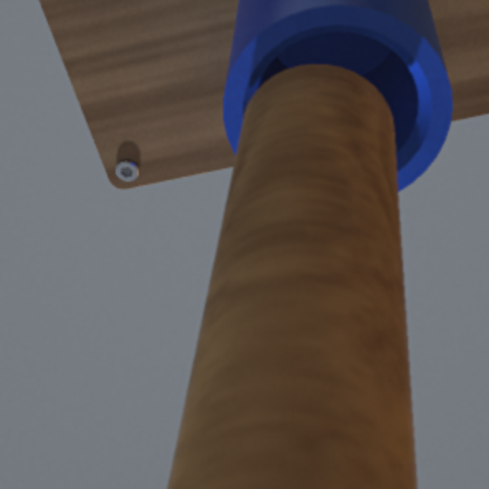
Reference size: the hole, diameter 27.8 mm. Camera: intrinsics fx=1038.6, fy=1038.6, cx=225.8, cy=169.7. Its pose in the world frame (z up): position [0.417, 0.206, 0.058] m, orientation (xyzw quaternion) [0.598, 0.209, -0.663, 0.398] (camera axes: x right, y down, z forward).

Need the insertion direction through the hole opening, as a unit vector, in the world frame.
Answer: [-0.93, -0.36, 0.00]
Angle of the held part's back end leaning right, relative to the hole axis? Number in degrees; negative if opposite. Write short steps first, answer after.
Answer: Tip at [317, 133]
50 mm back along its center line: [304, 317]
If it were straight, that would be at [319, 320]
The difference has a component of 15.0 px left
At about 7.83 px/mm, that's 15.0 / 7.83 = 1.9 mm
Its back end leans asin(1.9 / 50) = 2° that way, so its tip points right
So: -2
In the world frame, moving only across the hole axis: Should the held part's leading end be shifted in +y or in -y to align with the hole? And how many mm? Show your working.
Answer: Move right ≈ 3.3 mm, along [0.07, -0.19, -0.98]
Move away from the camera ≈ -3.0 mm, along [0.36, -0.91, 0.20]
y: 3.3 × -0.19 + -3.0 × -0.91 = 2.1 mm
So: 2.1 mm +y
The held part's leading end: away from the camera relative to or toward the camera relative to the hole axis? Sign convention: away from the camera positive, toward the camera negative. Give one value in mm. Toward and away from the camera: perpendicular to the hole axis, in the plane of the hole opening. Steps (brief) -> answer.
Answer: Tip at [317, 133], hole at [336, 112]
Gap along the axis ≈ 1.7 mm
Pushed straight in, it lands at [317, 128]
Its miss has a component of 15.5 px away from the camera
Scale that way ≈ 5.21 px/mm
Offset = 15.5 / 5.21 = 3.0 mm
So: 3.0
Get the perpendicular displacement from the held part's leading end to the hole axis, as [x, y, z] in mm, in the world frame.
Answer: [-0.8, 2.1, -3.8]
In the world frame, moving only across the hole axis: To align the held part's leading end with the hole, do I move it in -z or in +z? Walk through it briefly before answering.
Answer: Move right ≈ 3.3 mm, along [0.07, -0.19, -0.98]
Move away from the camera ≈ -3.0 mm, along [0.36, -0.91, 0.20]
z: 3.3 × -0.98 + -3.0 × 0.2 = -3.8 mm
So: -z
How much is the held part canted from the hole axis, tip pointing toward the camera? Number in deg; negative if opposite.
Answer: -1
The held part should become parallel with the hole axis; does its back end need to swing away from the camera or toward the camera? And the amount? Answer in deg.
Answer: 1 deg away
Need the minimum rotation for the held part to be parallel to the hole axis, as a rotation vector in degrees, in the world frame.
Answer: [-1, 2, -1]
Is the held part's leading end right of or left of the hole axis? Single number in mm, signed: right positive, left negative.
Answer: -3.3
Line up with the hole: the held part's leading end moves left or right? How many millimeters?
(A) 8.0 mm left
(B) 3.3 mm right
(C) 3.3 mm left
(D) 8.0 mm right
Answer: B
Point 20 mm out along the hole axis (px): [339, 173]
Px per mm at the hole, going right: 6.0
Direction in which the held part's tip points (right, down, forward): [0.11, -0.50, 0.86]
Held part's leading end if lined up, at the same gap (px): [336, 117]
